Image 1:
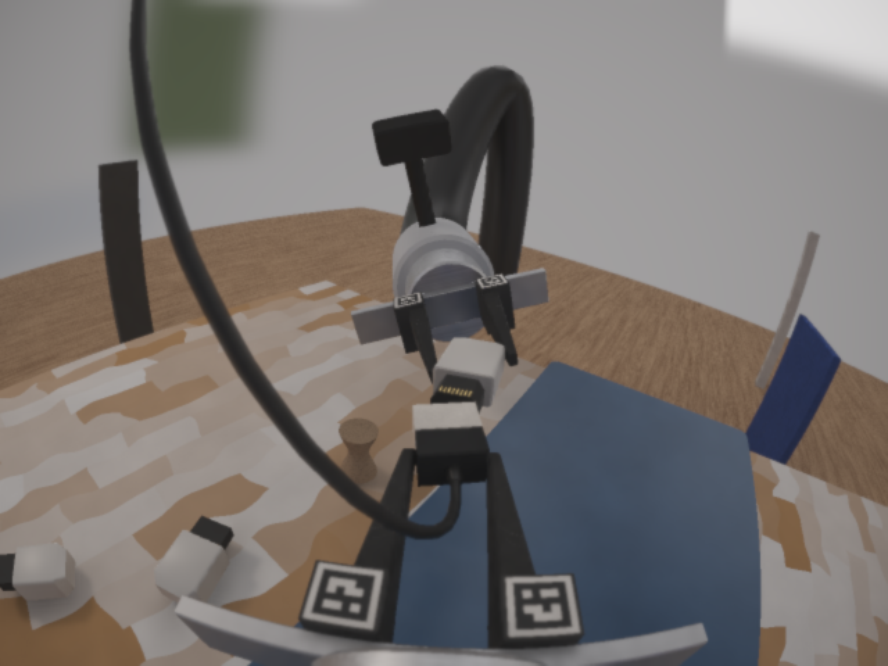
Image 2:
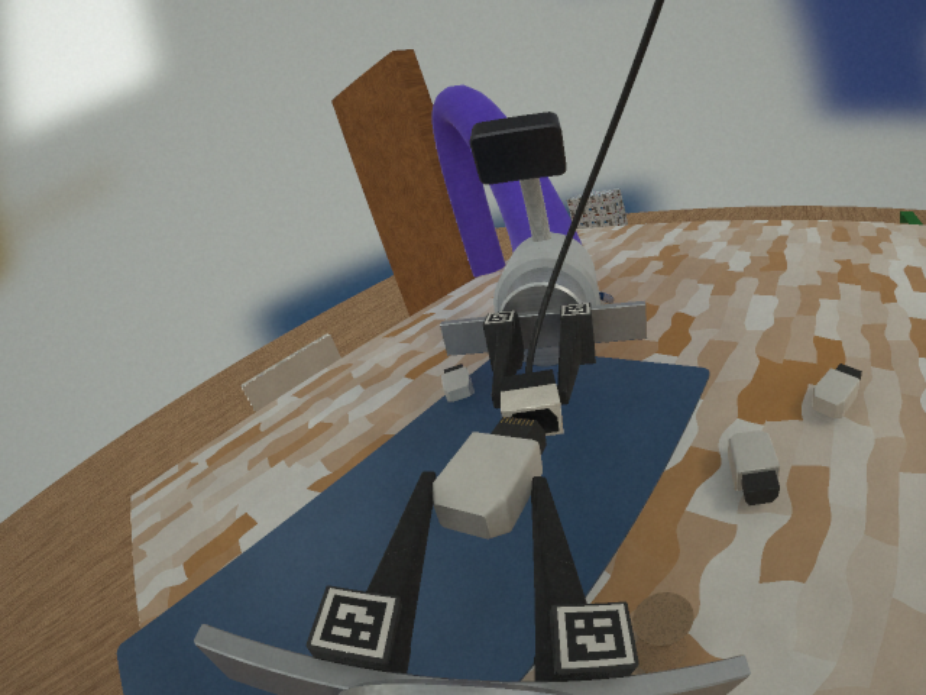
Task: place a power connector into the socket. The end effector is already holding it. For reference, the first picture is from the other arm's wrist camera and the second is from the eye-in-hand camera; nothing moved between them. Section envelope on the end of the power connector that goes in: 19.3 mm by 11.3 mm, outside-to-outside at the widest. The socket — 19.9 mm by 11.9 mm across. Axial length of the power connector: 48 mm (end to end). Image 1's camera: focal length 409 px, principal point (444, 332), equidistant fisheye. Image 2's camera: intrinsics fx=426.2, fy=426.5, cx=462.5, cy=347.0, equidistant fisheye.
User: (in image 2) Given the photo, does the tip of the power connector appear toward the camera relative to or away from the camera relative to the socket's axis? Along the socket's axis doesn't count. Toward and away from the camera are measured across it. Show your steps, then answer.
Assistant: Image 2: tip at (521, 430), socket at (532, 423)
Image 1: tip at (453, 406), socket at (443, 419)
Let g be the gap along the axis, d the offset away from image 2's camera, and s the offset to the right in image 2
s ≈ -4.6 mm
In image 2 it looks 2.1 mm out along the axis: 0.58 g + 0.81 d + 0.02 s = 2.1
In image 1 it looks 4.3 mm out along the axis: 0.62 g - 0.78 d + 0.09 s = 4.3
Solving: g = 5.8 mm, d = -1.4 mm
Answer: toward

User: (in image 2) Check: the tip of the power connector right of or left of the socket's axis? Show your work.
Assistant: Tip at (521, 430), socket at (532, 423)
Gap along the axis ≈ 5.8 mm
Pushed straight in, it lands at (520, 421)
Its miss has a component of 11.7 px left
Scale that way ≈ 2.56 px/mm
Offset = 11.7 / 2.56 = 4.6 mm
Answer: left
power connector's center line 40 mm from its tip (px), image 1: (476, 358)
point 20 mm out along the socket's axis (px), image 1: (437, 390)
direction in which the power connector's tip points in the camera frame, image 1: [-0.30, 0.42, -0.86]
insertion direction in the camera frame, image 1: [0.12, 0.44, -0.89]
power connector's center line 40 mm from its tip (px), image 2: (473, 503)
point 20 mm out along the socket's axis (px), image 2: (536, 455)
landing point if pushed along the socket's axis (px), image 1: (455, 415)

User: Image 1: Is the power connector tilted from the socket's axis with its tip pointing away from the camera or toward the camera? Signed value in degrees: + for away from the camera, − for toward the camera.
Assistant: -4

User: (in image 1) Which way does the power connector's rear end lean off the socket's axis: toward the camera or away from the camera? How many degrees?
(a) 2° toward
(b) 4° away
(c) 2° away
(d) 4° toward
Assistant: b

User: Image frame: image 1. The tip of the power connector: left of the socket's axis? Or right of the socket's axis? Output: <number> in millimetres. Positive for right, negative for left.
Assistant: 4.7
